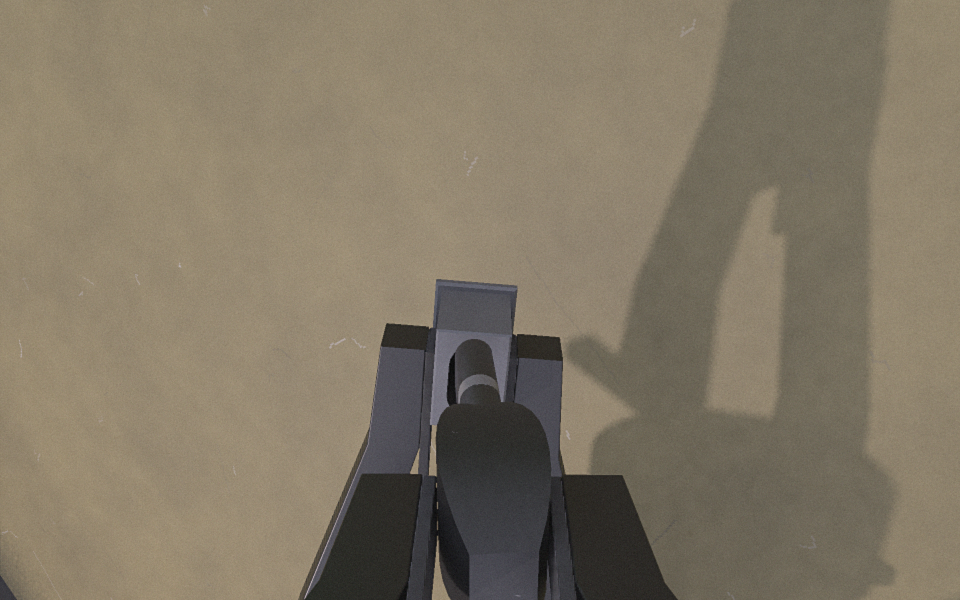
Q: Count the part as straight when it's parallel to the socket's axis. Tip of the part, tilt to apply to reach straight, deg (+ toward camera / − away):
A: -4°

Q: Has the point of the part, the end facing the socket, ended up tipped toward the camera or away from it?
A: Toward the camera

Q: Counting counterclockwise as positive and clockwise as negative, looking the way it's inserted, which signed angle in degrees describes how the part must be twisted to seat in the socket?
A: -5°

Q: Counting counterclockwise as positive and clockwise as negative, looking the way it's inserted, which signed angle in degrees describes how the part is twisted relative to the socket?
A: 5°

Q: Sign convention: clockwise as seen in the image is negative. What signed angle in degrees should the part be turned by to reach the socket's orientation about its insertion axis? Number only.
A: -5

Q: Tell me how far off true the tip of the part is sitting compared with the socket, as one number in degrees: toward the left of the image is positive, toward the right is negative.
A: 5°

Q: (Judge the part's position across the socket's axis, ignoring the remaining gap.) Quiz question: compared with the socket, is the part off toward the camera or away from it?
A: Toward it

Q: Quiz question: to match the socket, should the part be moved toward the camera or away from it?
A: Away from it

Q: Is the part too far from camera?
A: No
